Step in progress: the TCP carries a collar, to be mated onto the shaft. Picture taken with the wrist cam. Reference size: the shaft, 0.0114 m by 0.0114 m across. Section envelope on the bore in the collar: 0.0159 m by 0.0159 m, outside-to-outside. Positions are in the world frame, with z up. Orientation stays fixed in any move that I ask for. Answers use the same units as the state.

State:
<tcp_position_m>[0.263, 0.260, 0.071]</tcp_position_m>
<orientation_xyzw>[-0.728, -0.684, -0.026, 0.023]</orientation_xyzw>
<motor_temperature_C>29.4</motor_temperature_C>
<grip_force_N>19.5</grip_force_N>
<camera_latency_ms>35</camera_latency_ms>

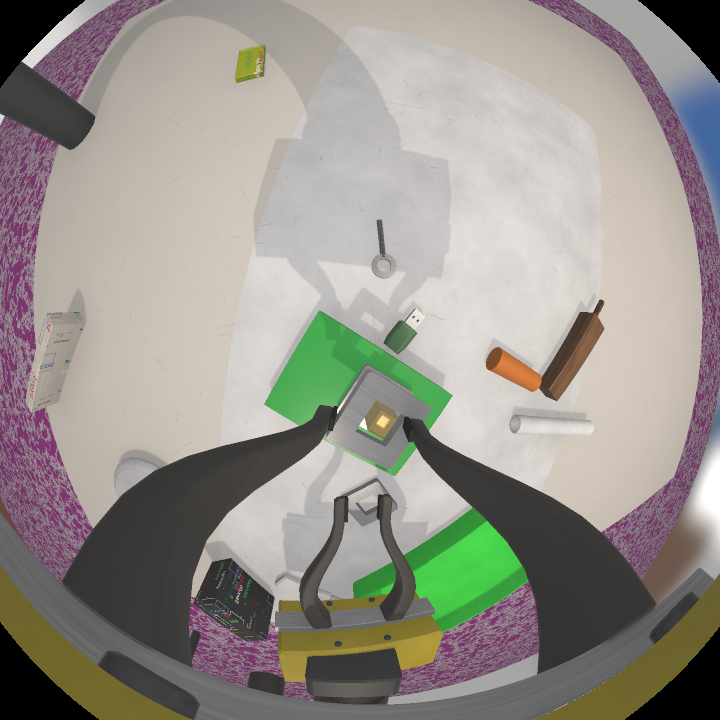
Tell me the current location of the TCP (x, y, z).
[0.263, 0.260, 0.071]

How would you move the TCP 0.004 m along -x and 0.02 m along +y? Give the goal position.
[0.259, 0.280, 0.071]

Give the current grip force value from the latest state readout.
19.5 N
